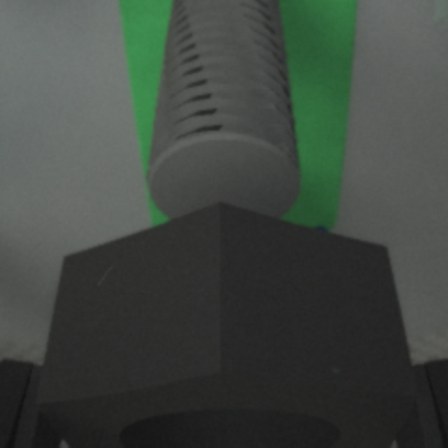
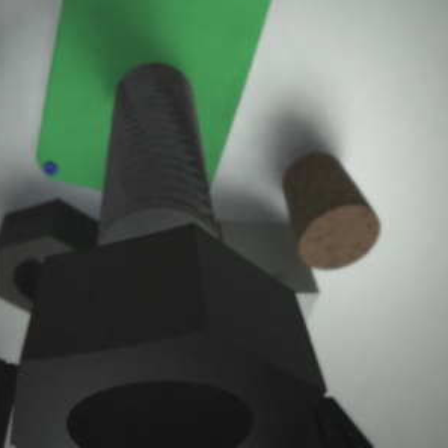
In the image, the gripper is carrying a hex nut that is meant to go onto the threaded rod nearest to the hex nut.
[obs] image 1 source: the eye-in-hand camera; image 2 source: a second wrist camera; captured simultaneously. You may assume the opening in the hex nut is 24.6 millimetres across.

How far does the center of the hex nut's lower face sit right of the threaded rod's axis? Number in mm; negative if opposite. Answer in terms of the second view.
-0.3
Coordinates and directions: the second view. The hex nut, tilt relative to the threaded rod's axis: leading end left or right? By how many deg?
0 degrees
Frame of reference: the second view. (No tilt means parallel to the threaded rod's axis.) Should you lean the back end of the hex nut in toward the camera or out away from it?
away
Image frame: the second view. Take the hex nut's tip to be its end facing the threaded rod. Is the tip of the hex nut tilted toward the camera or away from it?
away
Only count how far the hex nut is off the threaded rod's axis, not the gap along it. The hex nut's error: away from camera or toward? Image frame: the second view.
Toward the camera.
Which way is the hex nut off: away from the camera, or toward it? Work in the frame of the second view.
toward
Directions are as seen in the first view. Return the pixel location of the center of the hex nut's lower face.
[228, 301]
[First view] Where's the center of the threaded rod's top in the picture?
[223, 191]
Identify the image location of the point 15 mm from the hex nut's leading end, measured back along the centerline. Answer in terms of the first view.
[229, 403]
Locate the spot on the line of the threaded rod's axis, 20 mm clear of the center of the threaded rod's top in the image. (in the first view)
[222, 299]
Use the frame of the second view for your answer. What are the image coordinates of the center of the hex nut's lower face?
[157, 325]
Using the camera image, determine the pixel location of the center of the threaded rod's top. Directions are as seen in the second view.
[158, 251]
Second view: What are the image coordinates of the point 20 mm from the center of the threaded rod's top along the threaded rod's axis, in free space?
[160, 332]
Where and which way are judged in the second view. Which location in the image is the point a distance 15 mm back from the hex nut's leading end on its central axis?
[159, 399]
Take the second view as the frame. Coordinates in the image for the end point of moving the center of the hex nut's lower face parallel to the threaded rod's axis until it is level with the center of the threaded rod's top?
[156, 247]
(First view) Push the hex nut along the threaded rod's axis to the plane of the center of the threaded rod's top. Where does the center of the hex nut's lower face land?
[228, 196]
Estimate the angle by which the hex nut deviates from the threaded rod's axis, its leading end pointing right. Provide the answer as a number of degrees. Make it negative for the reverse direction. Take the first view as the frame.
-1
